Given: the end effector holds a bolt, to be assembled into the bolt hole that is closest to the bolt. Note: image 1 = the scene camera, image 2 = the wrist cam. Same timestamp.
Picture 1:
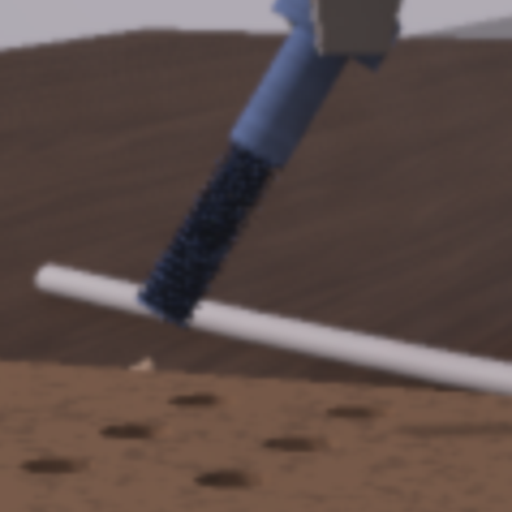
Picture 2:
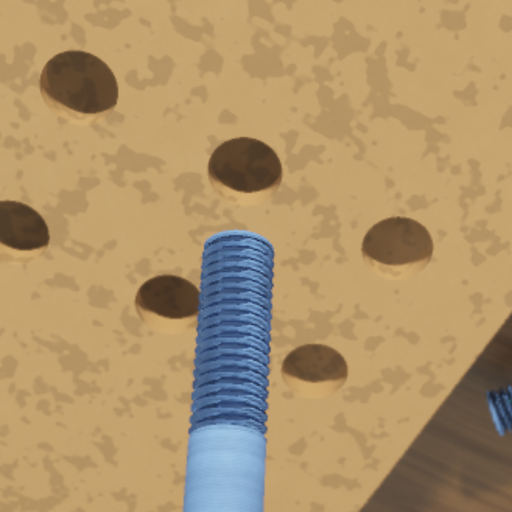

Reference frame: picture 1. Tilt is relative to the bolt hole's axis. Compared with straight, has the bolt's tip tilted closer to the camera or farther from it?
Closer to the camera.

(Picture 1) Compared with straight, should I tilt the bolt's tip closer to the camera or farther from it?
Farther from the camera.

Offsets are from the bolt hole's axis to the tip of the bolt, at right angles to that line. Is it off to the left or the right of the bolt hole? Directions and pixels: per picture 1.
right

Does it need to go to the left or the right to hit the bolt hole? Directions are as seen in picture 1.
left

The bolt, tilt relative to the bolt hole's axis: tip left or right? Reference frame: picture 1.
left

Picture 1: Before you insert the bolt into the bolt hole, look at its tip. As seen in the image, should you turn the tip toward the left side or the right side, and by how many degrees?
The right side, 30 degrees
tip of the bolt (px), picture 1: [160, 314]
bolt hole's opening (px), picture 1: [135, 431]
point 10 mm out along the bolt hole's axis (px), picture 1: [137, 347]
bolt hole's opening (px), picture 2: [245, 172]
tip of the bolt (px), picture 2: [238, 247]
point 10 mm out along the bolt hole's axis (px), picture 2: [239, 209]
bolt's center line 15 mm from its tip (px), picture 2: [231, 372]
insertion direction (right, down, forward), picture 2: [0.00, -0.52, 0.85]
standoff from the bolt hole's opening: 14 mm
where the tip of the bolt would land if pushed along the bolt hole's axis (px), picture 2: [246, 193]
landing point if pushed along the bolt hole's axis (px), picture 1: [158, 430]

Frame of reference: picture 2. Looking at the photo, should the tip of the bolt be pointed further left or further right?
It should be pointed further right.

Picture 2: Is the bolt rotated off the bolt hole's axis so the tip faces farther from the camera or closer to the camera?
closer

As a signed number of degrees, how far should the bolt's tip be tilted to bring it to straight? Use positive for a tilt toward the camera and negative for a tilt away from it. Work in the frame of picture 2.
-30°
